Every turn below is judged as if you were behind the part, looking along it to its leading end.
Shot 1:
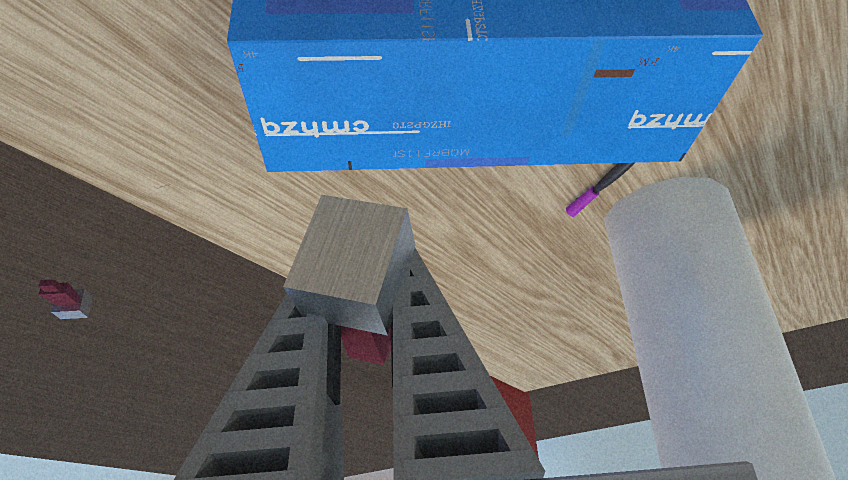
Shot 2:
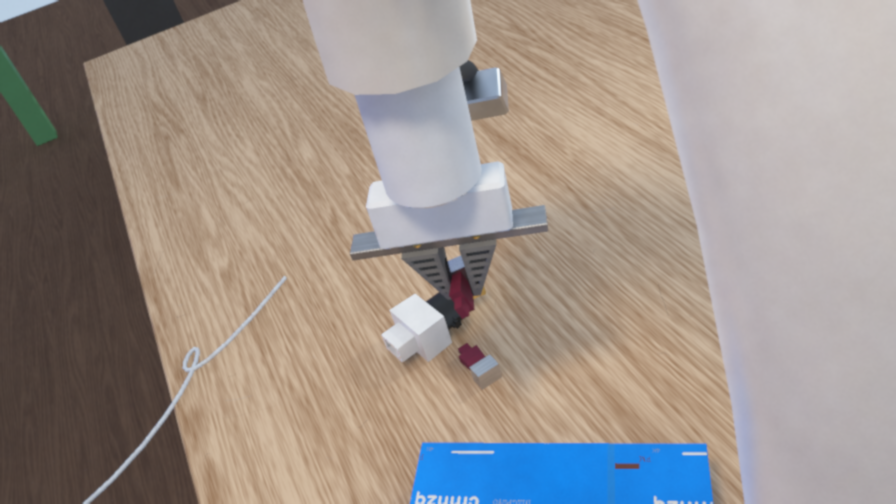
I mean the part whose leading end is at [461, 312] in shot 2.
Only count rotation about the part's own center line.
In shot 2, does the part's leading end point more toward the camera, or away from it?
toward

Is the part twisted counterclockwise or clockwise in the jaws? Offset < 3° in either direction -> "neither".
clockwise
